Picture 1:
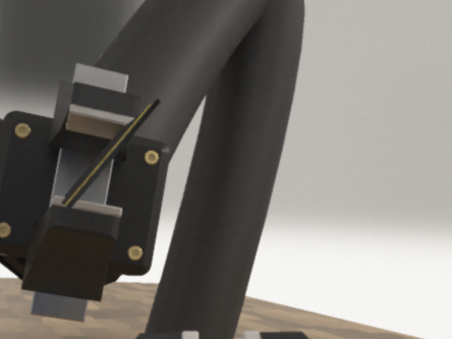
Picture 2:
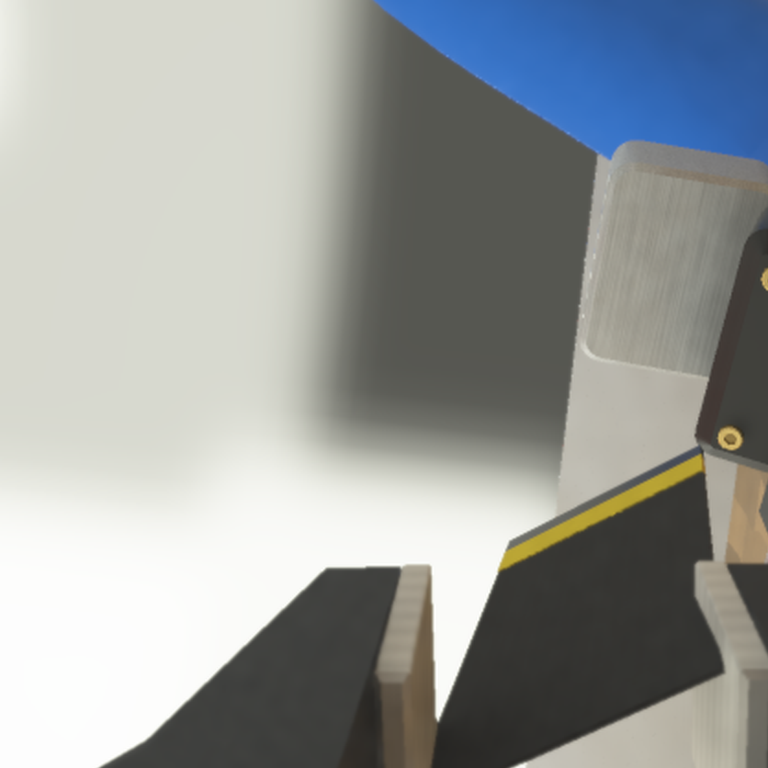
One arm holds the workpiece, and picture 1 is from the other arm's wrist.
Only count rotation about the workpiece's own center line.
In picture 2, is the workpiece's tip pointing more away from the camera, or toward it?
Away
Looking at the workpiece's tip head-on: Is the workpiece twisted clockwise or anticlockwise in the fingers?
Clockwise
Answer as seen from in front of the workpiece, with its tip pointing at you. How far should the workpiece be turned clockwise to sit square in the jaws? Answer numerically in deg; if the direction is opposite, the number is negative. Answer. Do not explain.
-29
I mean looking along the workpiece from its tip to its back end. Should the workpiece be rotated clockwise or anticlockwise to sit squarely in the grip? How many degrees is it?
29 deg anticlockwise
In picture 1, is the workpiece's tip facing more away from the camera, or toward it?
Toward
